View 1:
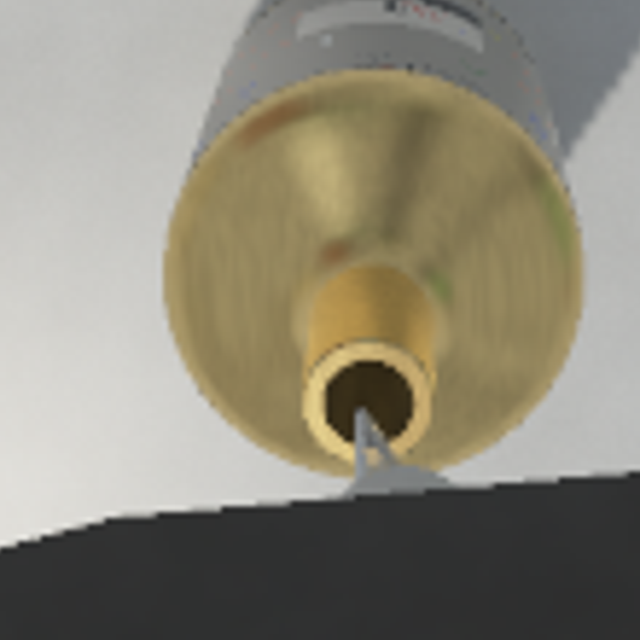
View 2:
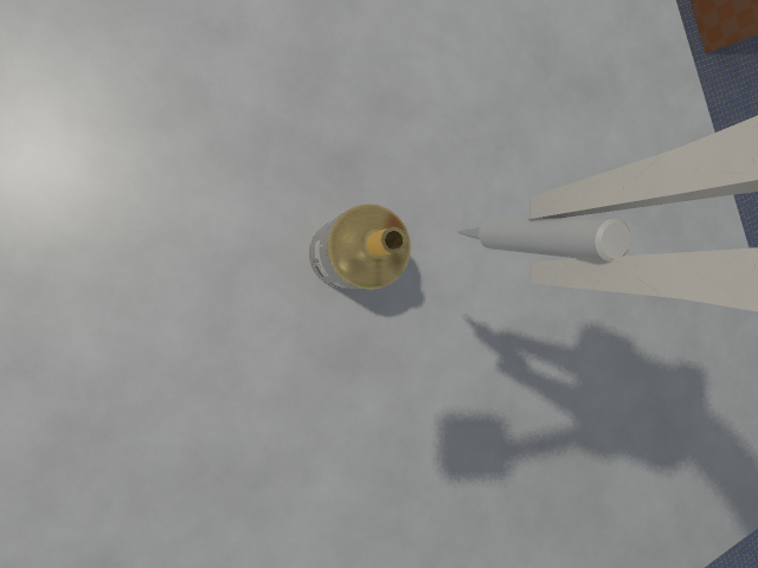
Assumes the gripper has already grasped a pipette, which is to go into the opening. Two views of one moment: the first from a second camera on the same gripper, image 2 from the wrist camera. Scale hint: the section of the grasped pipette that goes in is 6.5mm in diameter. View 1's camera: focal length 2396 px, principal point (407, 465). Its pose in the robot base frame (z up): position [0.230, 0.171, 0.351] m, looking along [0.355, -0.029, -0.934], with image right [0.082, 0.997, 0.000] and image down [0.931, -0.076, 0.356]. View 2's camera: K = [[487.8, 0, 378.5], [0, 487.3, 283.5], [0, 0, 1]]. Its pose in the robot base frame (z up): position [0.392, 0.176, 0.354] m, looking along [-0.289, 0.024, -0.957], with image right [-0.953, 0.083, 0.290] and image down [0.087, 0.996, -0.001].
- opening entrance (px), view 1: (368, 403)
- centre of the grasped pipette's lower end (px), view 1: (361, 417)
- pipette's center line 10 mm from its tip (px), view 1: (374, 458)
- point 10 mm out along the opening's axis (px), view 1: (366, 437)
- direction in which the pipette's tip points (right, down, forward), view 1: [-0.12, -0.34, 0.93]
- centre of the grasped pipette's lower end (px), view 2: (459, 232)
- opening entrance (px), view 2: (394, 240)
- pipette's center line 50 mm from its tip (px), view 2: (527, 235)
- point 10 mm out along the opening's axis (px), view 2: (400, 238)
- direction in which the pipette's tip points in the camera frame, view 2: [-0.30, -0.12, 0.95]
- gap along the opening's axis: 45 mm
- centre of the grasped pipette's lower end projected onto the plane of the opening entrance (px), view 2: (420, 241)
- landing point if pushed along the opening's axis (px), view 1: (369, 267)
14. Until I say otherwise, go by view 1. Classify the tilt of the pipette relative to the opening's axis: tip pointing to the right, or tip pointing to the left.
left
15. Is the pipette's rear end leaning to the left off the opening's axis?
no
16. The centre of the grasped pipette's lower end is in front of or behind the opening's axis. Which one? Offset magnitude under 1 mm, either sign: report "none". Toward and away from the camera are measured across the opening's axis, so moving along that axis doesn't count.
in front
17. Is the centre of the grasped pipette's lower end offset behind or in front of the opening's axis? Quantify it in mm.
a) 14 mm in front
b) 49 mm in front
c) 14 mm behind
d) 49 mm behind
a
